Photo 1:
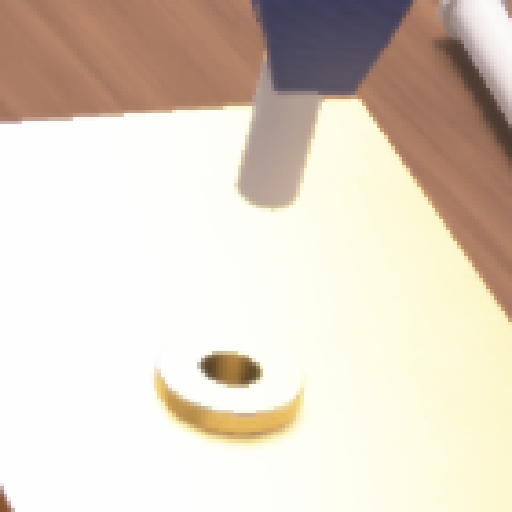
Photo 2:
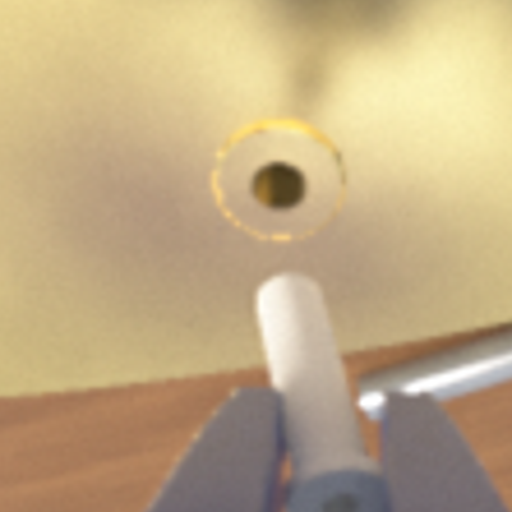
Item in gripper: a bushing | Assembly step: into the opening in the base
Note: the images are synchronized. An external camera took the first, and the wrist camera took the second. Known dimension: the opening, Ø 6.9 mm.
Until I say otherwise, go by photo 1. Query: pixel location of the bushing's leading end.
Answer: (266, 188)
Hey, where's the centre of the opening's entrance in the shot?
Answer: (230, 369)
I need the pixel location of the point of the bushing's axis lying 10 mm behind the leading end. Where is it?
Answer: (284, 115)
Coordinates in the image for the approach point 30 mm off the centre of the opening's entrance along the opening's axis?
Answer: (272, 125)
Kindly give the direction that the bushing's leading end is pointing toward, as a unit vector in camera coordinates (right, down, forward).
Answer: [-0.08, 0.70, 0.71]
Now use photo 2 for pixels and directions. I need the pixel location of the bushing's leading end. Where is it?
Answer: (289, 300)
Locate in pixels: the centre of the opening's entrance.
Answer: (279, 186)
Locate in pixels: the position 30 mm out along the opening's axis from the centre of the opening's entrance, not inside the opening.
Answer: (262, 335)
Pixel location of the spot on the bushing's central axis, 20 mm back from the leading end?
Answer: (319, 424)
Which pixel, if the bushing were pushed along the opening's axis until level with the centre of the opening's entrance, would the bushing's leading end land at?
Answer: (299, 186)
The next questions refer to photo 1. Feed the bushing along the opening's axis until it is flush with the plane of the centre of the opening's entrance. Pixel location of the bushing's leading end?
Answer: (233, 382)
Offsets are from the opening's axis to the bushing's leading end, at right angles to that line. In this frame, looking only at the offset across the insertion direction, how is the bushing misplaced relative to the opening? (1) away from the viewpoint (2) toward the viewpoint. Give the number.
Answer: 2
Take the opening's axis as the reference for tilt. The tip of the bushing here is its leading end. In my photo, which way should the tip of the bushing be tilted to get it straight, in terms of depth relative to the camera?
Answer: Toward the camera
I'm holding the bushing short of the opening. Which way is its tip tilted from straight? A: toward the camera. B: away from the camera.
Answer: B
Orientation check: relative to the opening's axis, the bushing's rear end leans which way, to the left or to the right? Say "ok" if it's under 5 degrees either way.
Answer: ok
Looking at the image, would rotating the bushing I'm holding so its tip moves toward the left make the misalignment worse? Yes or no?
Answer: Yes
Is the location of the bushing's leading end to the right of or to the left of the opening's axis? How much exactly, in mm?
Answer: Right, 0.5 mm
